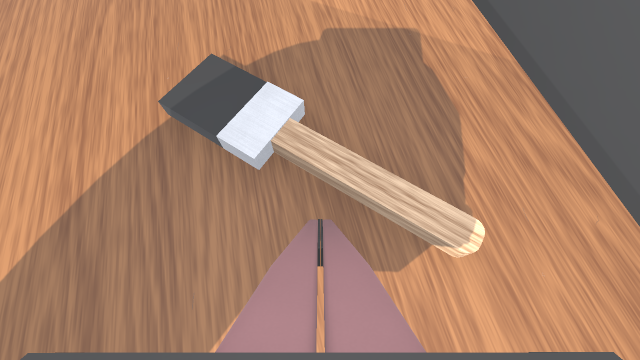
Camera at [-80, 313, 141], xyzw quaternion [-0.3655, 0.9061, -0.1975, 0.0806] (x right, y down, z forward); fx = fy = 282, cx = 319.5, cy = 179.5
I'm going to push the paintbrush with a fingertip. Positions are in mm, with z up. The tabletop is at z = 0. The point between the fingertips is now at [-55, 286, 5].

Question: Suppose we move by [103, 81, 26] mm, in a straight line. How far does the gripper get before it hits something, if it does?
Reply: All the way
